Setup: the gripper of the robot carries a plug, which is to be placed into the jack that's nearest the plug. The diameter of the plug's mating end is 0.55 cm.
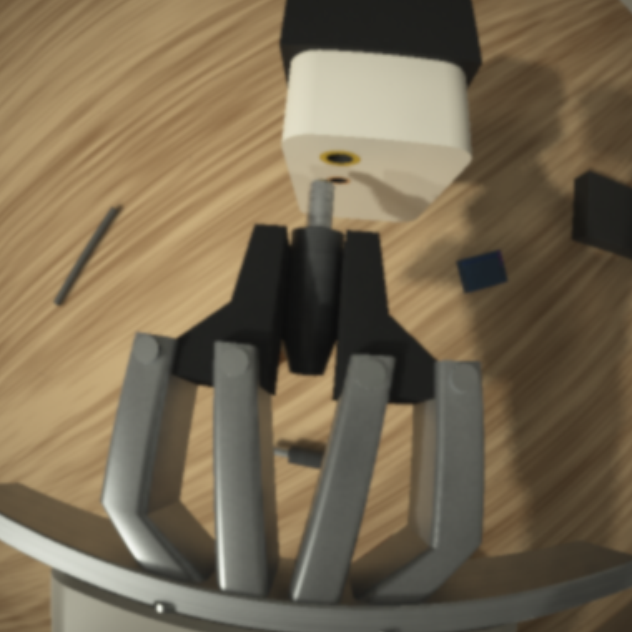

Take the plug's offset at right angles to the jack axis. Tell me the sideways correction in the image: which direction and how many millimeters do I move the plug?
Right, 3.4 mm
